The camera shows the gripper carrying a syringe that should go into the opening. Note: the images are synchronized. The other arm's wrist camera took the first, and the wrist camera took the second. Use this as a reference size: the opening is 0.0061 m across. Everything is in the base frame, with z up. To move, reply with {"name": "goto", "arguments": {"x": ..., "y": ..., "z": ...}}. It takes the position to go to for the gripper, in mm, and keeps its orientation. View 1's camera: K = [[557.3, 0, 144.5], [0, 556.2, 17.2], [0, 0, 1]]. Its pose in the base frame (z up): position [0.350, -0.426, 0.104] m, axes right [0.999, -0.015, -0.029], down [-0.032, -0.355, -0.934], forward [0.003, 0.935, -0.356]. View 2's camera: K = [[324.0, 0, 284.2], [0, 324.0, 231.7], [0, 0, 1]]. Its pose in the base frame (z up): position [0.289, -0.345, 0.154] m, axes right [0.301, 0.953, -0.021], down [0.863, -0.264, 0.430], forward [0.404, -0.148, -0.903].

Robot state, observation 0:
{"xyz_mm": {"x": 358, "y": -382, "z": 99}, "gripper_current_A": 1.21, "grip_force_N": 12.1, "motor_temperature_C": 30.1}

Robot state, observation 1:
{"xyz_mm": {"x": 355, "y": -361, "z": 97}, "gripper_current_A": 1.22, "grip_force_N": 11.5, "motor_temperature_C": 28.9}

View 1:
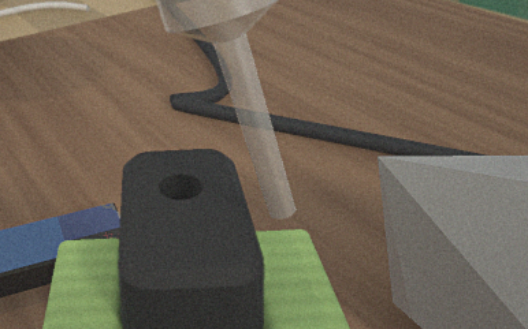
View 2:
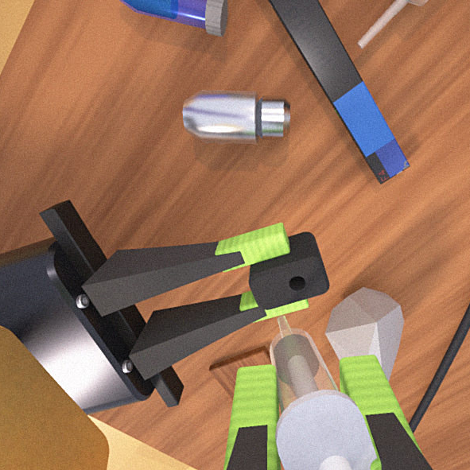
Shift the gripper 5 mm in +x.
{"name": "goto", "arguments": {"x": 360, "y": -361, "z": 97}}
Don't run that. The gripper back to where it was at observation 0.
{"name": "goto", "arguments": {"x": 358, "y": -382, "z": 99}}
